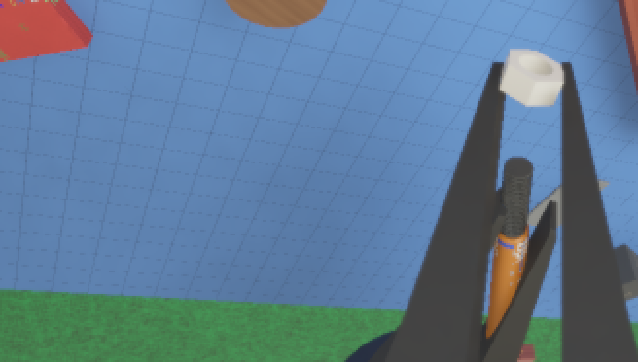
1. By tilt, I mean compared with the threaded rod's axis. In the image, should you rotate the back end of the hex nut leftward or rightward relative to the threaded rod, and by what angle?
Leftward, 14°

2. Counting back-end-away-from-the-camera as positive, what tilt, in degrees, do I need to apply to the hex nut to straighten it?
-10 degrees

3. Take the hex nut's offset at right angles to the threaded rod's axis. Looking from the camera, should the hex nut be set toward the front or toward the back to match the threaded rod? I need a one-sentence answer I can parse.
It should be set toward the back.
